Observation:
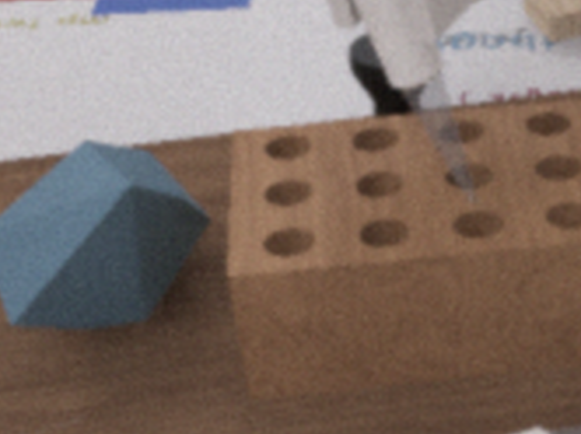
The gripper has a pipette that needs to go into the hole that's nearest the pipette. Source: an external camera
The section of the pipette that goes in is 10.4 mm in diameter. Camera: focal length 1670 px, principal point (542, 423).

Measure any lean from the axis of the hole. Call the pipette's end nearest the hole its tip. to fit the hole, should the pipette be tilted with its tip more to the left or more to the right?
left
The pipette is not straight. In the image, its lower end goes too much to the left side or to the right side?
right
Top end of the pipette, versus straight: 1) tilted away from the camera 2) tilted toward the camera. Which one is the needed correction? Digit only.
2
